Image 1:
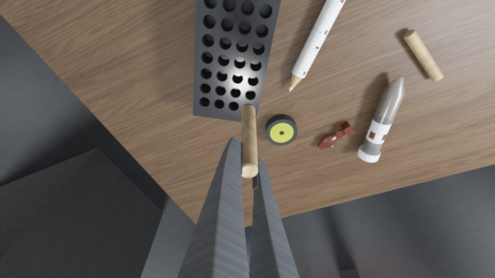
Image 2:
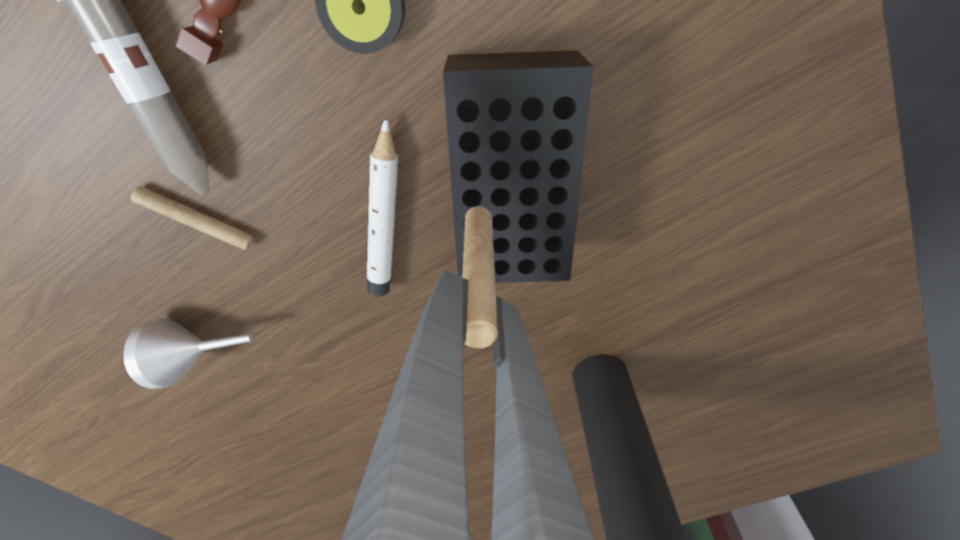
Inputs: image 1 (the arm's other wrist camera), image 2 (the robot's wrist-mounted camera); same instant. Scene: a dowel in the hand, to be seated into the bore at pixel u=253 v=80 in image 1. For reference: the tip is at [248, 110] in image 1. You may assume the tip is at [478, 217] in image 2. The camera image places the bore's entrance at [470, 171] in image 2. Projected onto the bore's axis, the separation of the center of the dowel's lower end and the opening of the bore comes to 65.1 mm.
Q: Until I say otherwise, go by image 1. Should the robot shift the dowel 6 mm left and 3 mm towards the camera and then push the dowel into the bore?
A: No. That move goes the wrong way. Move the dowel 6 mm right and 3 mm towards the camera. Then guide it straight in.
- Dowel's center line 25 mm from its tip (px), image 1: [248, 124]
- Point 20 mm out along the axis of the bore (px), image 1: [253, 87]
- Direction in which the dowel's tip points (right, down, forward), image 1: [0.00, -0.58, 0.81]
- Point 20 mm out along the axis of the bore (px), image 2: [470, 185]
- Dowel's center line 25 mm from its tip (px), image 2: [478, 244]
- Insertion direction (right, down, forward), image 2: [0.00, -0.58, 0.81]
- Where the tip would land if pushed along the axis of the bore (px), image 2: [478, 165]
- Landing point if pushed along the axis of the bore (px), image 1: [248, 83]
